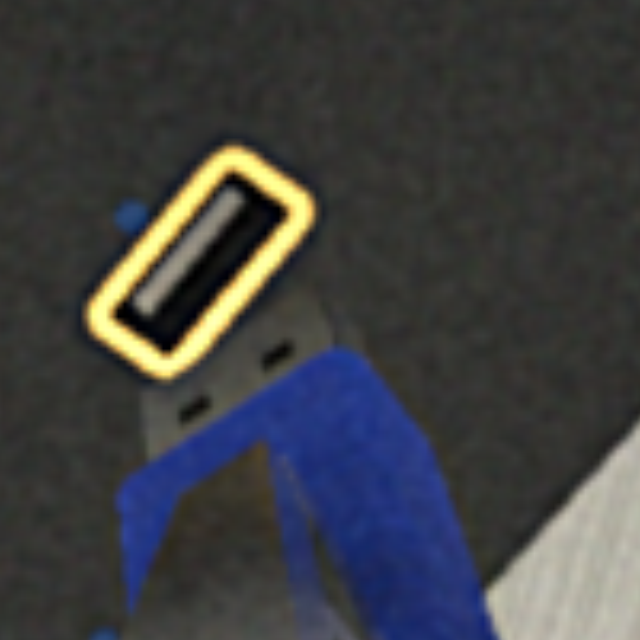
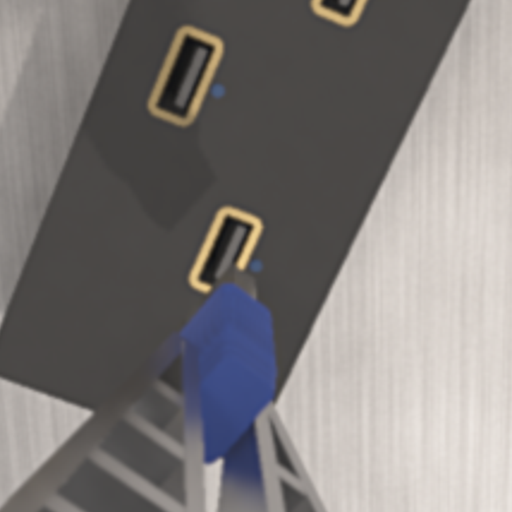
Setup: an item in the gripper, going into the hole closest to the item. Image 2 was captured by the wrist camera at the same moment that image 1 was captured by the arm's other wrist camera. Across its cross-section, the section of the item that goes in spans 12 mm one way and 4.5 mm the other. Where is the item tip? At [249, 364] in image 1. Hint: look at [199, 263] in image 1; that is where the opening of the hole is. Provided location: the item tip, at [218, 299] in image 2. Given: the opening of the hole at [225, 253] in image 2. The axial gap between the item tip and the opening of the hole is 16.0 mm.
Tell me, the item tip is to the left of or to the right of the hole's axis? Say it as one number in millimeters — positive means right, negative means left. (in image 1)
1
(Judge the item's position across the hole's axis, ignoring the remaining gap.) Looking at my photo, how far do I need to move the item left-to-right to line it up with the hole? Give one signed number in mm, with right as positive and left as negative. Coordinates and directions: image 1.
-1 mm
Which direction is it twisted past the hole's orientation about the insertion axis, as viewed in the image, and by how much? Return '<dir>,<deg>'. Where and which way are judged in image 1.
clockwise,16
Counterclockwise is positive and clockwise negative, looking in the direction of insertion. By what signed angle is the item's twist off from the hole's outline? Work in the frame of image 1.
-16°
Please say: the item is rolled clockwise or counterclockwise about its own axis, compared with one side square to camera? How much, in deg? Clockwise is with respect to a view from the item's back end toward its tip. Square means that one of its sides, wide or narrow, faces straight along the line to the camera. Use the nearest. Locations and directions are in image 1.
counterclockwise, 24 deg
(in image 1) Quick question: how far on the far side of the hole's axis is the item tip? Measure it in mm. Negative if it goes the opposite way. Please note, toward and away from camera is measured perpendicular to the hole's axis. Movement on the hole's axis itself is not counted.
0
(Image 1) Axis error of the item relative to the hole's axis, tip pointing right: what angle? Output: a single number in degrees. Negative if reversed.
1
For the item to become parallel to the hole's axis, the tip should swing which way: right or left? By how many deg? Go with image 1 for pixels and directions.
left, 1 deg
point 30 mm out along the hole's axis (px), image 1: [261, 501]
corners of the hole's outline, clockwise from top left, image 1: [231, 163], [296, 210], [169, 361], [104, 316]
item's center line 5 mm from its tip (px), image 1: [259, 407]
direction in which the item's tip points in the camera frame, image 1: [0.03, -0.28, 0.96]
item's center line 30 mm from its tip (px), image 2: [218, 391]
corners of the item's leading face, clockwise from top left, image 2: [232, 261], [255, 279], [205, 337], [181, 320]
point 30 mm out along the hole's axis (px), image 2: [223, 334]
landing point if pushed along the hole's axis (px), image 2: [220, 258]
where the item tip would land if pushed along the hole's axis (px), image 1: [217, 252]
